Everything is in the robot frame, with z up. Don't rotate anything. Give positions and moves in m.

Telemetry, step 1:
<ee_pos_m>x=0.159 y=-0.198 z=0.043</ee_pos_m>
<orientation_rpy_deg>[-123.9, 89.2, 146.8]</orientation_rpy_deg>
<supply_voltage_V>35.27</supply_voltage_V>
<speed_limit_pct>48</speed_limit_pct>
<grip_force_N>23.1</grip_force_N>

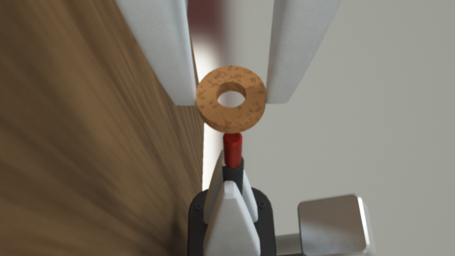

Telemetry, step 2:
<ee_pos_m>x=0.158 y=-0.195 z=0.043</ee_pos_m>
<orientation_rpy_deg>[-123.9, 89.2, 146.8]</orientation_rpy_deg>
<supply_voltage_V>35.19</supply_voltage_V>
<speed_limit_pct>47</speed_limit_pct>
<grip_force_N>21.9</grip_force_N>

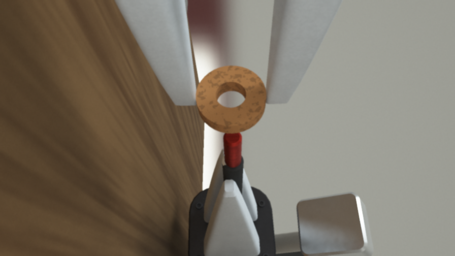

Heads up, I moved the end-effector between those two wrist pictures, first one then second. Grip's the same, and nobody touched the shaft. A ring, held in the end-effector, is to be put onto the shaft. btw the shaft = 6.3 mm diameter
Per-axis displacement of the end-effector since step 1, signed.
x=-0.001 y=0.003 z=0.000
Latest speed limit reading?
47%
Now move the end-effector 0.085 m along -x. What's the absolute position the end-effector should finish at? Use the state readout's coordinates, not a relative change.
x=0.073 y=-0.195 z=0.043
